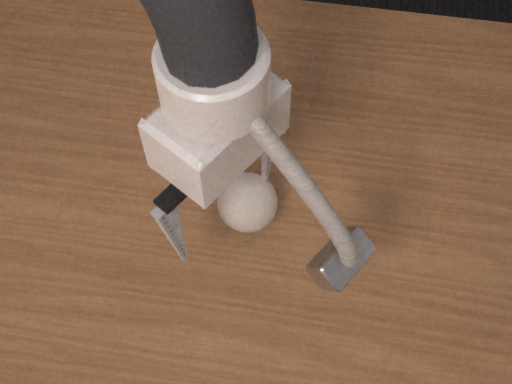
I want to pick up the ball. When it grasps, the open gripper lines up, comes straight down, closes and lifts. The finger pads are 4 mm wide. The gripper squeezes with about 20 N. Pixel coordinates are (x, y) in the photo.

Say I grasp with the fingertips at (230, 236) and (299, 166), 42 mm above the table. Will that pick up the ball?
No.
